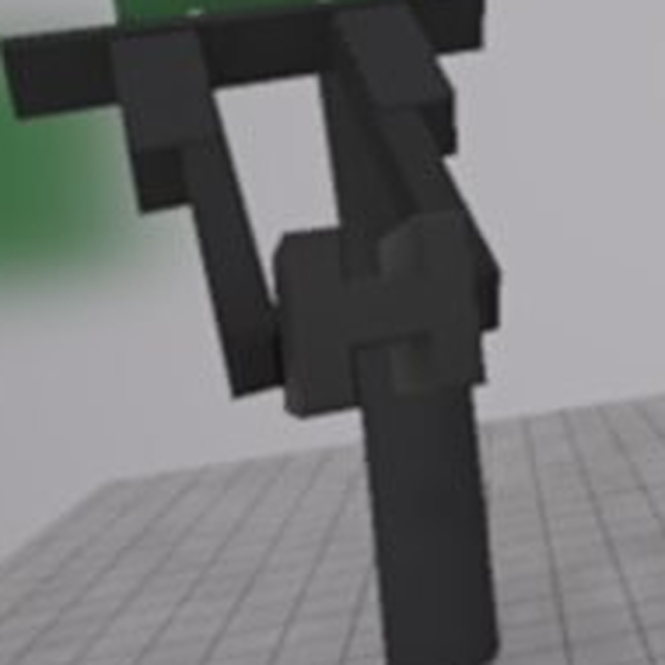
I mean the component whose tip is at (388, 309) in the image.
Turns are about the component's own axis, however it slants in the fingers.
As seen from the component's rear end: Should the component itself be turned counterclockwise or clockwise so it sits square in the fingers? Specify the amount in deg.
Clockwise, 5 deg
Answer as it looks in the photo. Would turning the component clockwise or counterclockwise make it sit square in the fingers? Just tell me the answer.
Counterclockwise
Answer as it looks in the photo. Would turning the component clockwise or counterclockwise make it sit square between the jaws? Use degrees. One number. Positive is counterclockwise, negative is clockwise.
5
